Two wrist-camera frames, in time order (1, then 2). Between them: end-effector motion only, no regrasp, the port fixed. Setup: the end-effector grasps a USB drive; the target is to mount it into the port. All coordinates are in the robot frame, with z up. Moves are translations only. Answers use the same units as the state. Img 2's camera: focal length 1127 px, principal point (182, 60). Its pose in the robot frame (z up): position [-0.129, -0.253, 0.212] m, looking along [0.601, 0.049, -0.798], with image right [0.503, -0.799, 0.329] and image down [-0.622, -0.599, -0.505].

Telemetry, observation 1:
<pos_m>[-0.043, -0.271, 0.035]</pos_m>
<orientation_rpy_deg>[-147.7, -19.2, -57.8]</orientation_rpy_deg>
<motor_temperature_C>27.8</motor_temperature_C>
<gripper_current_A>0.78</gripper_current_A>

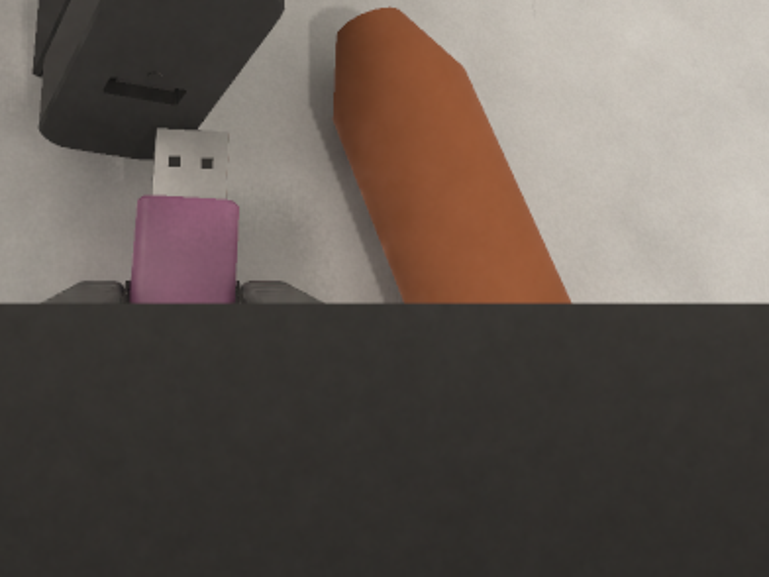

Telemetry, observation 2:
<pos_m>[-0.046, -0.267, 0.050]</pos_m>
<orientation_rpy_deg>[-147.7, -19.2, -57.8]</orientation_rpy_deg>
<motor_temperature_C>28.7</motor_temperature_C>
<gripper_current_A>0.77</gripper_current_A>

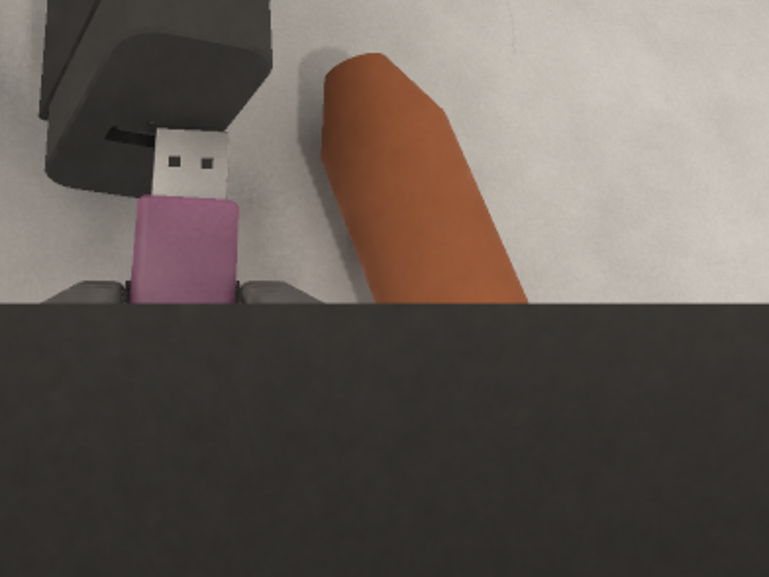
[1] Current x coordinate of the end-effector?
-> -0.046 m
